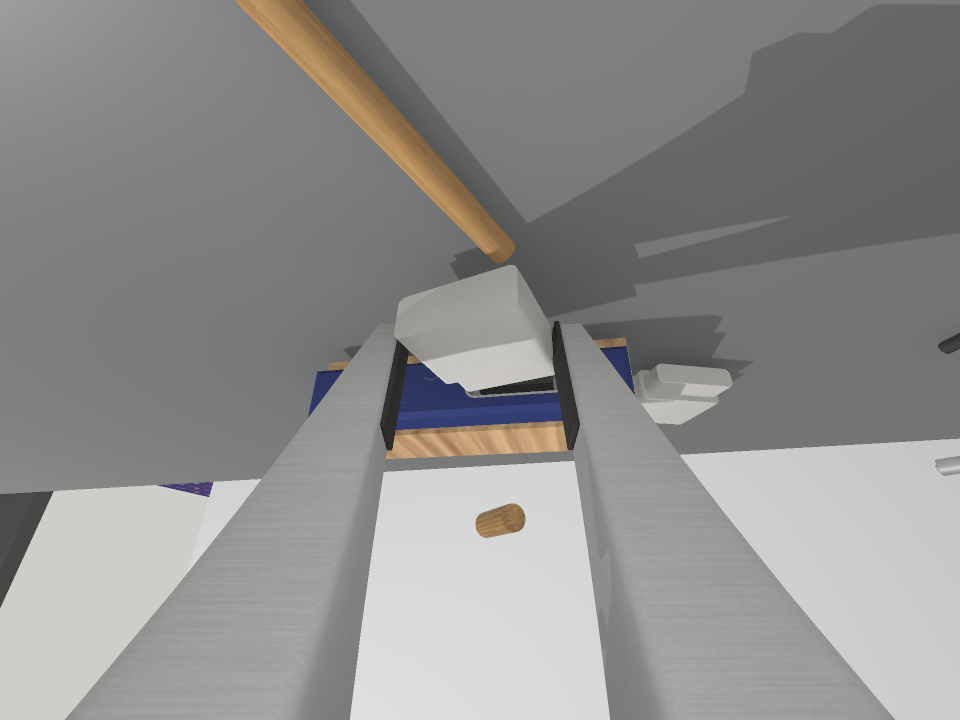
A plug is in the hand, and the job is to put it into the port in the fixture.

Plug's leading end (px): (510, 372)
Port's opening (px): (514, 380)
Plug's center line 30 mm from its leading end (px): (462, 314)
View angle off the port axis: 26 degrees
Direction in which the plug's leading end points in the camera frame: [0.43, 0.48, 0.76]
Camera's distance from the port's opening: 13.4 cm
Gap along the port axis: 10.0 mm
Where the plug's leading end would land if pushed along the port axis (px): (514, 386)
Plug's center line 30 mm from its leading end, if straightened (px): (494, 315)

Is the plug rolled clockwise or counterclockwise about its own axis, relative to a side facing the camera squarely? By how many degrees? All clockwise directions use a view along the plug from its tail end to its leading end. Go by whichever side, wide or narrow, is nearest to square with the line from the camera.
Clockwise, 33 degrees

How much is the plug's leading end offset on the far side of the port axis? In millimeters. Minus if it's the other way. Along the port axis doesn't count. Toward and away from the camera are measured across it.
-1.9

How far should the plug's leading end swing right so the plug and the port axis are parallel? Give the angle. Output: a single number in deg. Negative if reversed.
-14

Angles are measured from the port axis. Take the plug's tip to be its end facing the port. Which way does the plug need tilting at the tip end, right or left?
Left

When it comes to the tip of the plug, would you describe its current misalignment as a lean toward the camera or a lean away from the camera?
Toward
